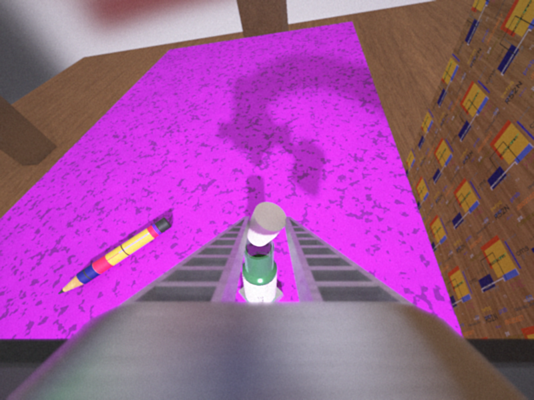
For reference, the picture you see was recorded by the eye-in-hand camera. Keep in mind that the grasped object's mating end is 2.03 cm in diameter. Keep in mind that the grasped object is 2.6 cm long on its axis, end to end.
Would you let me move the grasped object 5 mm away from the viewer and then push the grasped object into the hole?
Not yet. Swing the grasped object's tail end 19° to the left and 9° away from the viewer, pivoting on its leading end. Then make that move, and slide it straight in.
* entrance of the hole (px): (258, 245)
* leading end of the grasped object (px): (258, 235)
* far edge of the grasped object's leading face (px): (258, 225)
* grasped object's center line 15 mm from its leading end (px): (265, 224)
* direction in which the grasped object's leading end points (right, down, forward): [-0.33, 0.59, 0.73]
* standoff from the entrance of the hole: 19 mm
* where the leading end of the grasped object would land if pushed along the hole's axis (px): (258, 251)
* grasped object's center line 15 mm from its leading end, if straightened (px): (257, 221)
